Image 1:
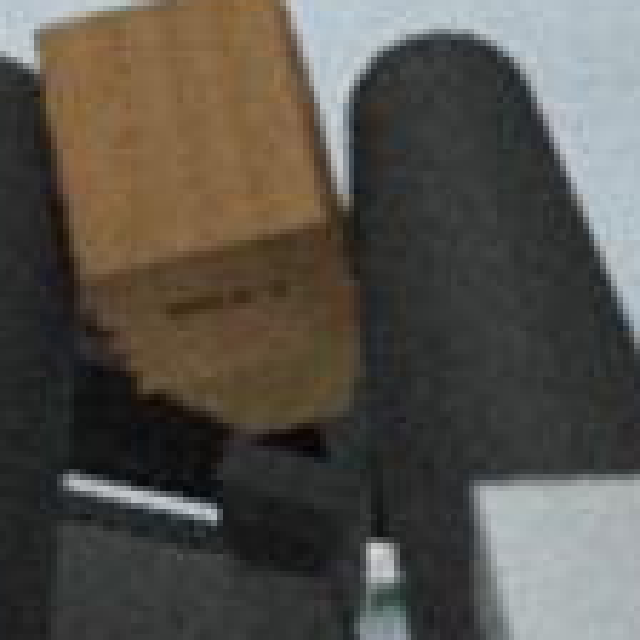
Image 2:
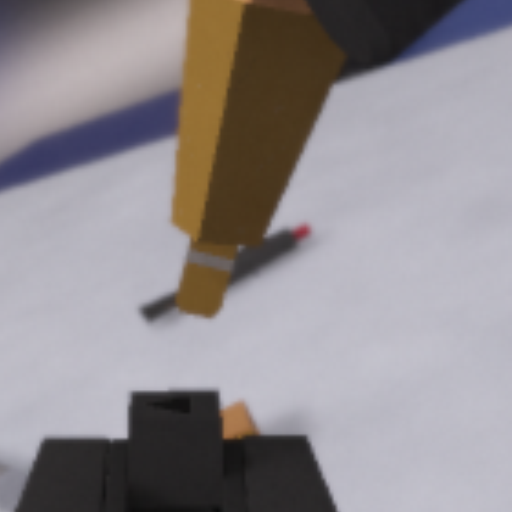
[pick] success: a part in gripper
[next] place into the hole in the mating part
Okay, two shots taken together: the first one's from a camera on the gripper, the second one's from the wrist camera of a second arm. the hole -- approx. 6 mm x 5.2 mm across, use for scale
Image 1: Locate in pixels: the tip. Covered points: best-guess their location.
(304, 398)
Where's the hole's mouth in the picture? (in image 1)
(298, 431)
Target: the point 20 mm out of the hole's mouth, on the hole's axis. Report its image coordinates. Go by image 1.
(298, 290)
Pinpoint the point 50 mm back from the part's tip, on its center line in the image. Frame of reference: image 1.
(184, 138)
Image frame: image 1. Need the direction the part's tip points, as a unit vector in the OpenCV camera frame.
[0.15, 0.46, 0.88]
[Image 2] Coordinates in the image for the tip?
(195, 312)
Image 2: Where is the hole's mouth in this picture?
(174, 404)
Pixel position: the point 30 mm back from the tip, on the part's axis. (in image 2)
(264, 44)
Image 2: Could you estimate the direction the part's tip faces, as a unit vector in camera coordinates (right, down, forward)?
[-0.23, 0.95, 0.23]
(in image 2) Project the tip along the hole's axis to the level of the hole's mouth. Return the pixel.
(195, 400)
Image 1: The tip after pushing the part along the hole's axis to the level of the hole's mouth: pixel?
(304, 465)
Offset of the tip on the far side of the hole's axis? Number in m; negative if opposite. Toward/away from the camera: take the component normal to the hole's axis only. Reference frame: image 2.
0.0011
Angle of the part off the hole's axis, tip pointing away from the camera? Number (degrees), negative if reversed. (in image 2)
3
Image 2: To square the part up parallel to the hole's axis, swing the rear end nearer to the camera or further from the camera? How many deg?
Further, 3°
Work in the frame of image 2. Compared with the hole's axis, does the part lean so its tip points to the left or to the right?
Left
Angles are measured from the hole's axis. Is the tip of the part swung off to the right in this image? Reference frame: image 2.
No.
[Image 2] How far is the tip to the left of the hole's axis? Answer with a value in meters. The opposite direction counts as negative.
-0.0023
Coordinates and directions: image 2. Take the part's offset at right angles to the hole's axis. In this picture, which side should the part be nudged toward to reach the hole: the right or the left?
It should be nudged toward the left.
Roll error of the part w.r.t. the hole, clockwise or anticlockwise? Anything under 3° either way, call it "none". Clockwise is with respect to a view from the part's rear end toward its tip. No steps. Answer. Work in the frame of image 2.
Anticlockwise
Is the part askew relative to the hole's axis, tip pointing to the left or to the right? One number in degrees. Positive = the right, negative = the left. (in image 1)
7
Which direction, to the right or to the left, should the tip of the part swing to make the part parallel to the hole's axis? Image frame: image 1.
Left
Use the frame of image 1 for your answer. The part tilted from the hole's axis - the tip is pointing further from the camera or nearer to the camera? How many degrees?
Further, 13°
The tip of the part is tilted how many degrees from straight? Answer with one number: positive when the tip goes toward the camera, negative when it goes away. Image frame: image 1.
-13°
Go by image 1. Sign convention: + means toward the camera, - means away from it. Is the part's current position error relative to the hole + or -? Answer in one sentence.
The error is +.
